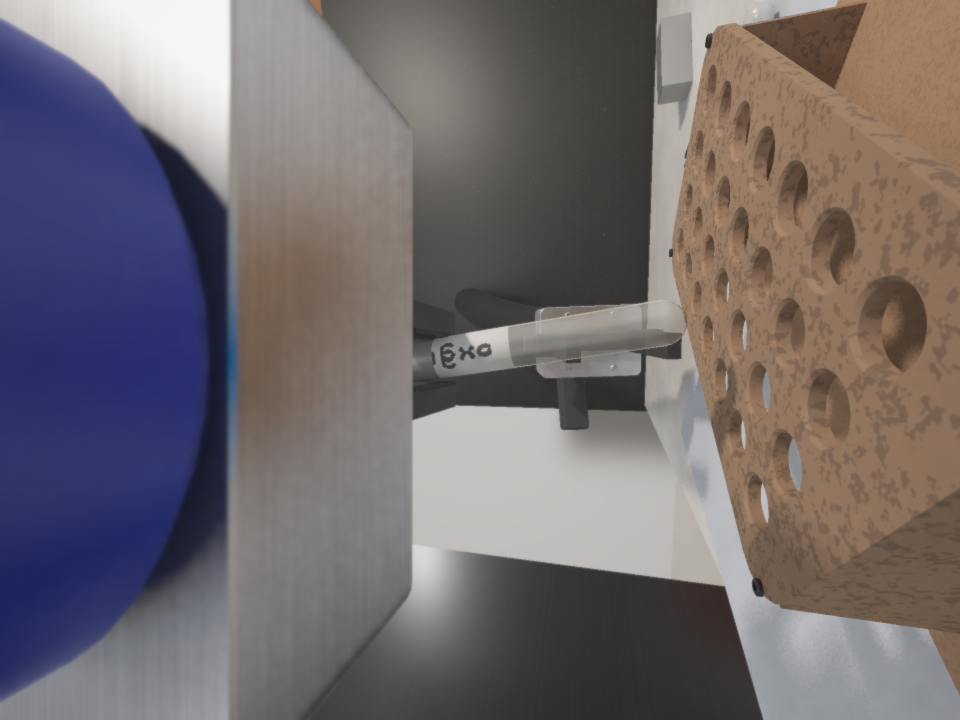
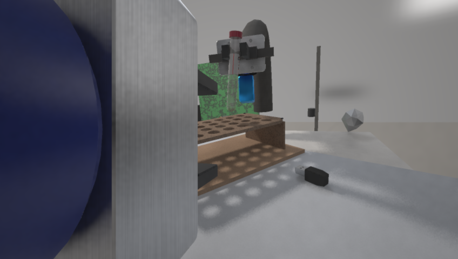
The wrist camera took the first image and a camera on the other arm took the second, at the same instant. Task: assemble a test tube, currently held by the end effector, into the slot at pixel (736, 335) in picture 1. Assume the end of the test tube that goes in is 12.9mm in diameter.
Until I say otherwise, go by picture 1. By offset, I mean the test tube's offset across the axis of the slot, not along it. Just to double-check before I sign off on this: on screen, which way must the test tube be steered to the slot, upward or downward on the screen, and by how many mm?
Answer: Downward, 4.9 mm

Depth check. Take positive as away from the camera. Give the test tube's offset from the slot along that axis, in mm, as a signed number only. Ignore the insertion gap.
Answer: -9.2

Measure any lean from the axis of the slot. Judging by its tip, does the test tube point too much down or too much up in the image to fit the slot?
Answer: up
